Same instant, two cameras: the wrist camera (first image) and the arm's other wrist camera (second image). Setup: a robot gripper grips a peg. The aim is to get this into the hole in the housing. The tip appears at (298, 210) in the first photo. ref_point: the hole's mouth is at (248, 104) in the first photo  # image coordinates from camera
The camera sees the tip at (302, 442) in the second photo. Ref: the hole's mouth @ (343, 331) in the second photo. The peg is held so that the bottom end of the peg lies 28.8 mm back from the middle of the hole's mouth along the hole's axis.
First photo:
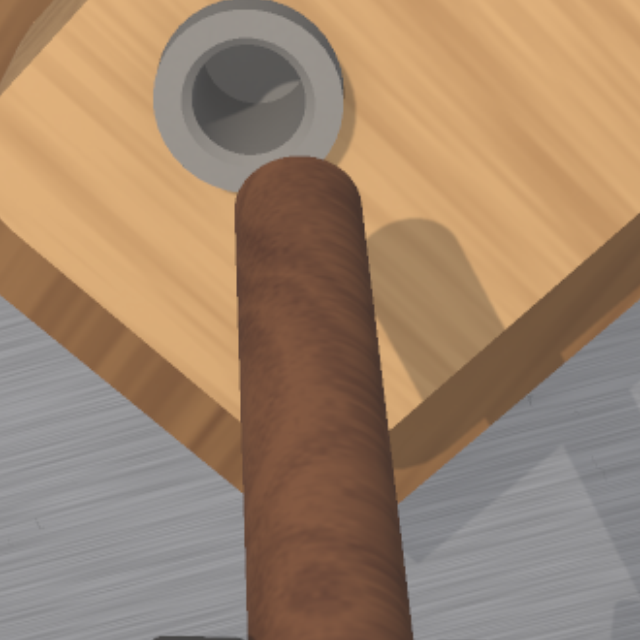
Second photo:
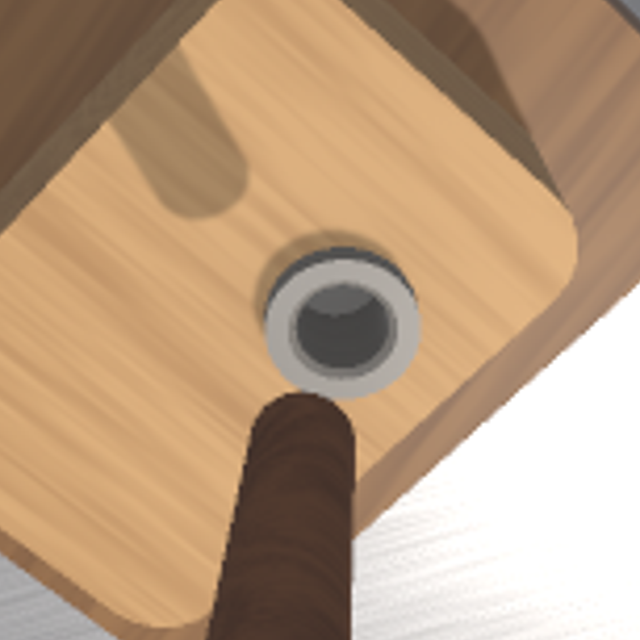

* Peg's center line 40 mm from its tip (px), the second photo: (285, 590)
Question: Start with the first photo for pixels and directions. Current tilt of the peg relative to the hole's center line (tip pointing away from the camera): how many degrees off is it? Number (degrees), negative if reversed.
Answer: -10
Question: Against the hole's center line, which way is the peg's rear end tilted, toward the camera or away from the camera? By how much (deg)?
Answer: Away, 10°
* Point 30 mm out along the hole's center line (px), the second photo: (357, 447)
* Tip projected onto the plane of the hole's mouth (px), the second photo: (295, 330)
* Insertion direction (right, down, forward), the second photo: [0.01, -0.39, 0.92]
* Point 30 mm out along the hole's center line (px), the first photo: (231, 213)
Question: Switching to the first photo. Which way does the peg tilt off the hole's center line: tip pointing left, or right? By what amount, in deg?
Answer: Left, 5°
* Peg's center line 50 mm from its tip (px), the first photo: (325, 580)
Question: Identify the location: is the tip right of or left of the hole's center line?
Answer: Right
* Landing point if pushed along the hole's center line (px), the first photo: (305, 106)
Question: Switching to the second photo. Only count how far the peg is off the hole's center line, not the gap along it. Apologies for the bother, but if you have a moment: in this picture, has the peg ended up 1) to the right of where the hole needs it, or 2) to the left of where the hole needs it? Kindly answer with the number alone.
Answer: 2
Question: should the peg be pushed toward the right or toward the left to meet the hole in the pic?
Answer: toward the right
